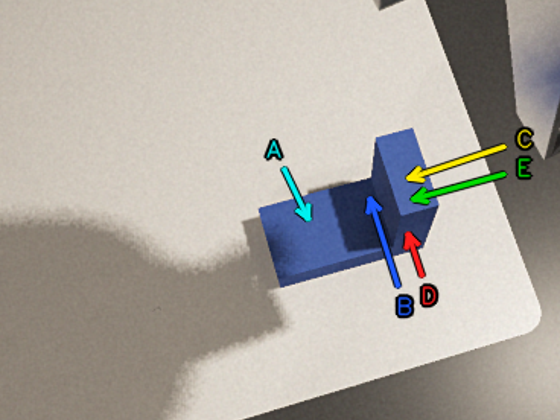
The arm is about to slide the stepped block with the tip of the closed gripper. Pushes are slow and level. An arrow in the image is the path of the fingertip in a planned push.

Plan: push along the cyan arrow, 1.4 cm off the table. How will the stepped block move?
It slides, and turns counterclockwise by about 25° (seen from above).
